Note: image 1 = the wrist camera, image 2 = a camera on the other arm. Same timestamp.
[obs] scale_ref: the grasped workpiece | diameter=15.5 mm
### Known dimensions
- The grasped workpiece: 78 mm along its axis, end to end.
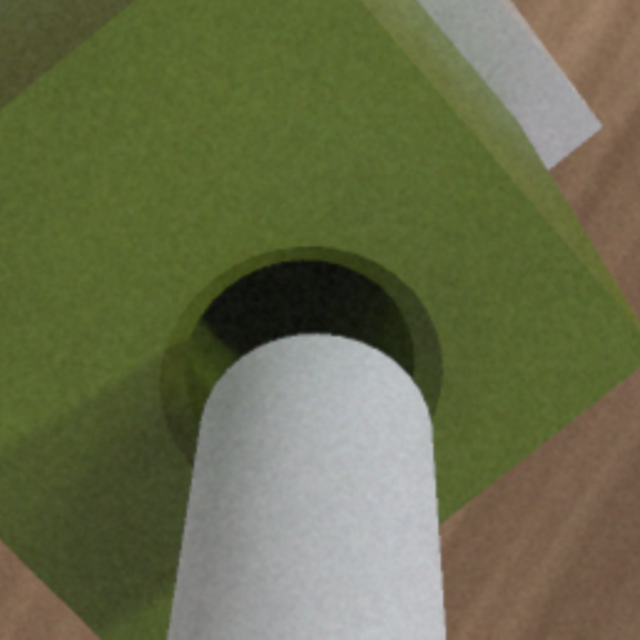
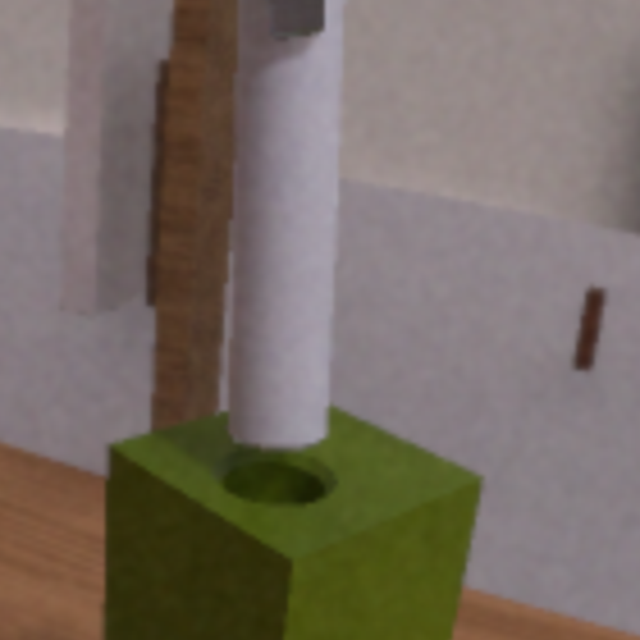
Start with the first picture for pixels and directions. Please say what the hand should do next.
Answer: Swing the grasped workpiece's back end 7.4 deg to the right, pivoting on its tip. Then push it straight in.
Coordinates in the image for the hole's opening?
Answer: [302, 378]
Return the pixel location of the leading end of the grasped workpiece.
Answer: [316, 431]
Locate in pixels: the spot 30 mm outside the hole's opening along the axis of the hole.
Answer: [353, 632]
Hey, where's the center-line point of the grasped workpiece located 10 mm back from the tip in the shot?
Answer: [312, 517]
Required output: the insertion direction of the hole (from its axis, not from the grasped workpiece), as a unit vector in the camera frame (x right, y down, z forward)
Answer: [-0.12, -0.23, 0.96]
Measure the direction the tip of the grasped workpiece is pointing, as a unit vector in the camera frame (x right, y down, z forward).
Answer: [0.00, -0.27, 0.96]
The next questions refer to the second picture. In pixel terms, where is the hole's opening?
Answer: [274, 475]
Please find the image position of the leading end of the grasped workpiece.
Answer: [276, 436]
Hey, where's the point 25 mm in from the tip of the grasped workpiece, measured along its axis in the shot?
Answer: [282, 278]
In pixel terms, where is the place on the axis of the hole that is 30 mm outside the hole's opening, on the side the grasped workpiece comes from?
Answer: [291, 295]
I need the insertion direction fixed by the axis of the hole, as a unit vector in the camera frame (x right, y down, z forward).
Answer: [-0.07, 0.93, 0.36]
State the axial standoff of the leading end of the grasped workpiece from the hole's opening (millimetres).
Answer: 7.0
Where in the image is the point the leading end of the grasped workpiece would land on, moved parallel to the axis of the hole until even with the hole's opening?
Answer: [272, 476]
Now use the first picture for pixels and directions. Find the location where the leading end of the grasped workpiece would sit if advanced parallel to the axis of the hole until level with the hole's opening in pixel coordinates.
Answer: [306, 382]
